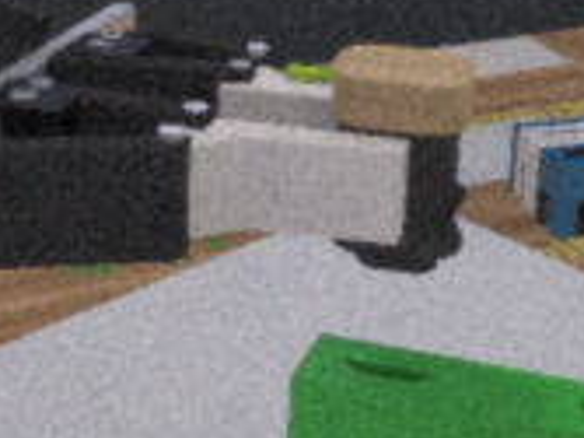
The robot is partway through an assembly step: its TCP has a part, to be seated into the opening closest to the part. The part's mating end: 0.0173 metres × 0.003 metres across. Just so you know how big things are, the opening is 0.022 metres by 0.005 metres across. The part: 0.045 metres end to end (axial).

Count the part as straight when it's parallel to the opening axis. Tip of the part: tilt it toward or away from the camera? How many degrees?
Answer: Toward, 6°
